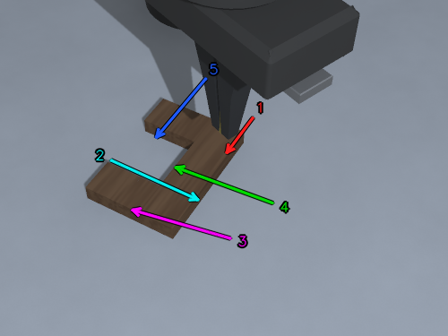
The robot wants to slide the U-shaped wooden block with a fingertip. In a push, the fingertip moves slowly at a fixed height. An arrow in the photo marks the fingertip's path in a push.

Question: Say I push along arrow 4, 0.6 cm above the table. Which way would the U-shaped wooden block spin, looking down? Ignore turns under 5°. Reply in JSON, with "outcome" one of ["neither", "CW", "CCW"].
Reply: {"outcome": "neither"}

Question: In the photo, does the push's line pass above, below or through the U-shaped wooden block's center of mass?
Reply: Through it

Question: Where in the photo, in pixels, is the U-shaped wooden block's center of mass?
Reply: (174, 167)

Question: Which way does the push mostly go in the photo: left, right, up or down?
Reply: left
